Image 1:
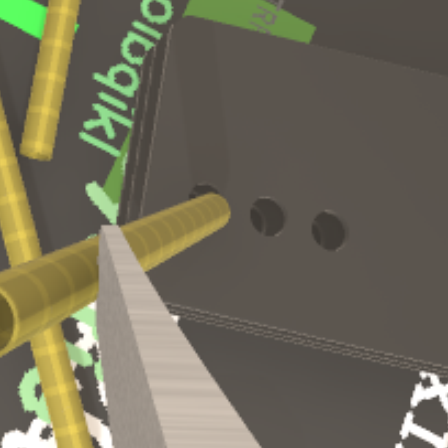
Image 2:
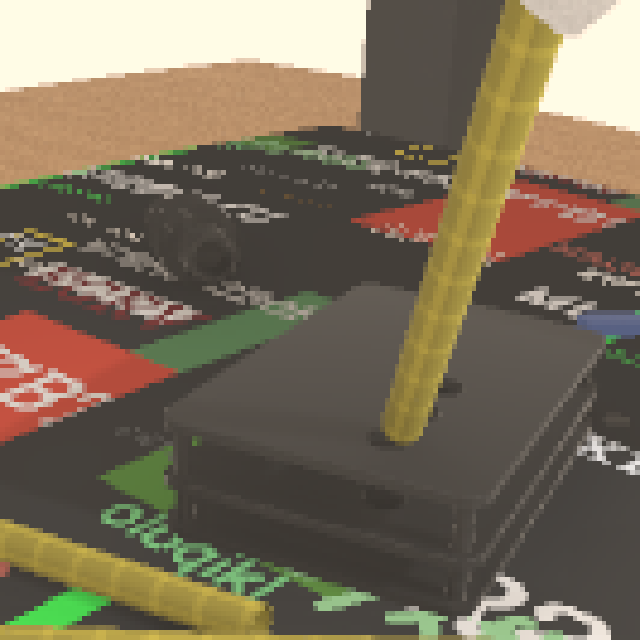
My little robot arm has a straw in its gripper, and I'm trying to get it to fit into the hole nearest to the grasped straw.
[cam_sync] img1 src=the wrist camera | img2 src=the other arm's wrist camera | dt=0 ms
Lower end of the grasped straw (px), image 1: [211, 211]
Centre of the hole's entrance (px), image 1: [207, 202]
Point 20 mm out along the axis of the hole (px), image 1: [231, 192]
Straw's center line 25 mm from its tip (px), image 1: [194, 219]
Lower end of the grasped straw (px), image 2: [402, 425]
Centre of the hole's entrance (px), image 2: [388, 438]
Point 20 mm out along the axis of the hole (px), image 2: [394, 362]
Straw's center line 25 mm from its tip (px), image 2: [421, 366]
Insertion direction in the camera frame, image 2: [-0.08, 0.85, 0.52]
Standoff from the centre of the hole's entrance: 4.4 mm
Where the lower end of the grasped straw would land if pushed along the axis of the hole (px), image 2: [401, 441]
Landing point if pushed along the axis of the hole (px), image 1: [206, 213]
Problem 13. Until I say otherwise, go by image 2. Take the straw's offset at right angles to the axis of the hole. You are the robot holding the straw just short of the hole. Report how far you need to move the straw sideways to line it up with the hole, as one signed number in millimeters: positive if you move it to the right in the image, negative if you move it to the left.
-3.2 mm
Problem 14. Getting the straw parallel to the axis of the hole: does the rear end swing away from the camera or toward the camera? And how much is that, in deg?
Away, 32 degrees
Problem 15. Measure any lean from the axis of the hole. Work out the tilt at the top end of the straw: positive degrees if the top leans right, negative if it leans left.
+7°
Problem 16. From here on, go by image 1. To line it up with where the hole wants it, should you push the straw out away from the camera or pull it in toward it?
Push out
